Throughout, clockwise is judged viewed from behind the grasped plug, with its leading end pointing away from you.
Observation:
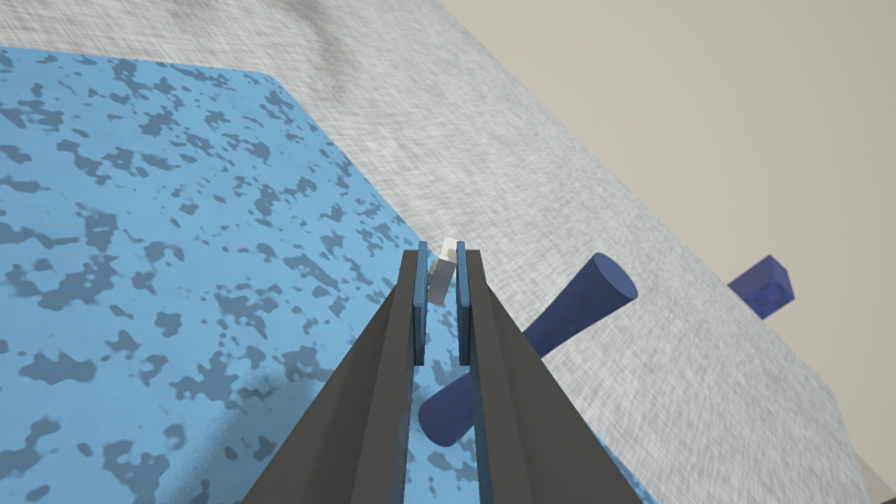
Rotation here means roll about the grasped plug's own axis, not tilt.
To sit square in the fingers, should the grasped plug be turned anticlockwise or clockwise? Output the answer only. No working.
Anticlockwise

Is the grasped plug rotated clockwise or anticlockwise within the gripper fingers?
Clockwise
